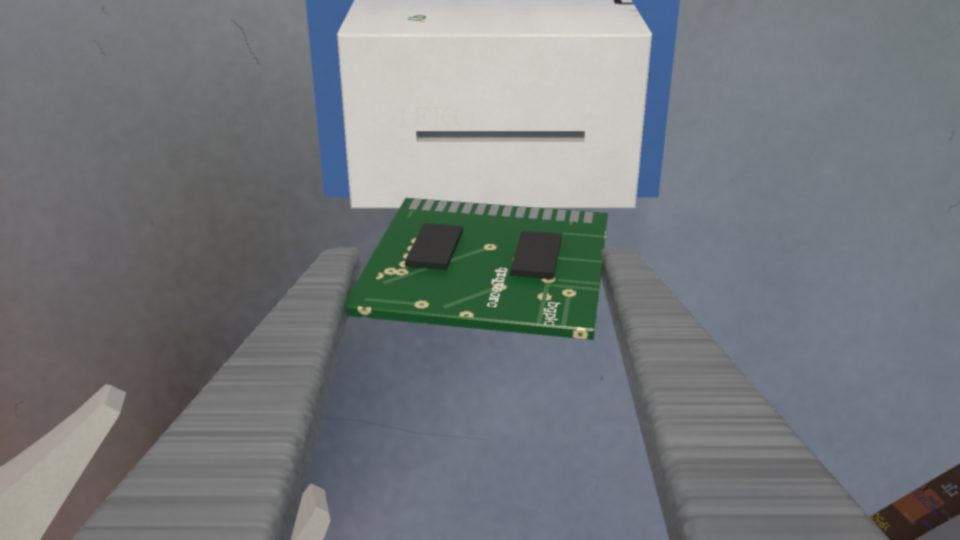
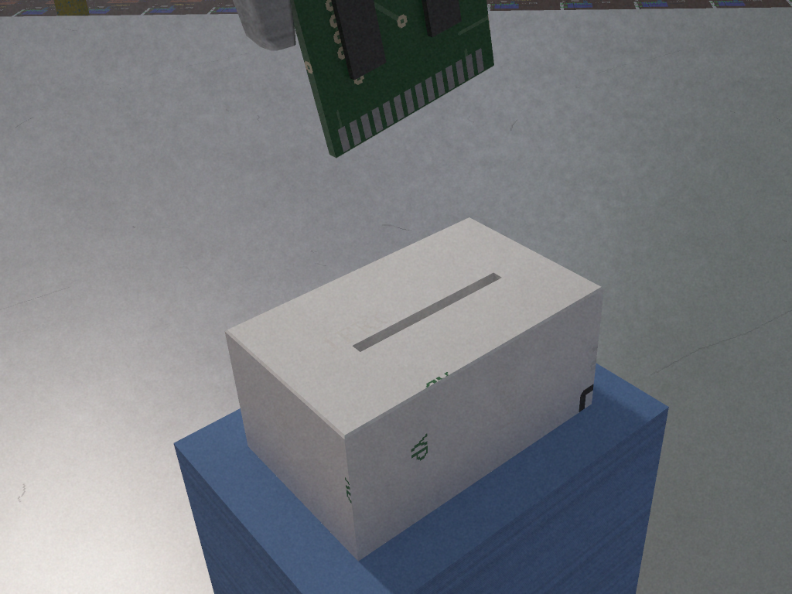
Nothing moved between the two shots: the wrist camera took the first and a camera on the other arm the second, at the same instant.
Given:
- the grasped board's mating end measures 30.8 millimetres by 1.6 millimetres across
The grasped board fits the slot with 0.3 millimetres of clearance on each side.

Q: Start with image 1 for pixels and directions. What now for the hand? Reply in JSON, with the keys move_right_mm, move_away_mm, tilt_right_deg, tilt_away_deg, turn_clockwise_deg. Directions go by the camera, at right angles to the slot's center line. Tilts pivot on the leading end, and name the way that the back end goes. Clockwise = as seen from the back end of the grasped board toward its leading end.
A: {"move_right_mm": -0.1, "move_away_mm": 2.0, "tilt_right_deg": 10, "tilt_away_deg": 1, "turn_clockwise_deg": 0}

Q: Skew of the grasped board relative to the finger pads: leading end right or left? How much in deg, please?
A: Right, 10°
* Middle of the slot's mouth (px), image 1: [500, 136]
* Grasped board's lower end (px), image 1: [505, 209]
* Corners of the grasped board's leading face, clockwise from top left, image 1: [405, 197], [608, 212], [607, 221], [406, 206]
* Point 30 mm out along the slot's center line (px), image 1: [504, 206]
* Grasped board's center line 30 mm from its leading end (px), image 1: [468, 314]
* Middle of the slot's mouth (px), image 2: [430, 310]
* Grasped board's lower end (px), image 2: [415, 109]
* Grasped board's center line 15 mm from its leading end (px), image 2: [397, 11]
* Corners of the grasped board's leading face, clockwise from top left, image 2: [329, 155], [487, 63], [494, 66], [336, 159]
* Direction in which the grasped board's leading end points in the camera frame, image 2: [0.18, 0.74, 0.65]
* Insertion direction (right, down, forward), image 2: [0.05, 0.82, 0.57]
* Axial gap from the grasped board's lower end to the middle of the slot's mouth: 35.2 mm
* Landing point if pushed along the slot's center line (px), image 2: [422, 304]
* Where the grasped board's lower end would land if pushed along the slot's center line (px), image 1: [500, 125]

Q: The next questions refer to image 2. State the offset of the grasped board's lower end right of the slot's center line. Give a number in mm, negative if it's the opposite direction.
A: -1.3

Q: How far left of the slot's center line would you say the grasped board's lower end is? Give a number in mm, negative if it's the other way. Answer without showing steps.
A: 1.3
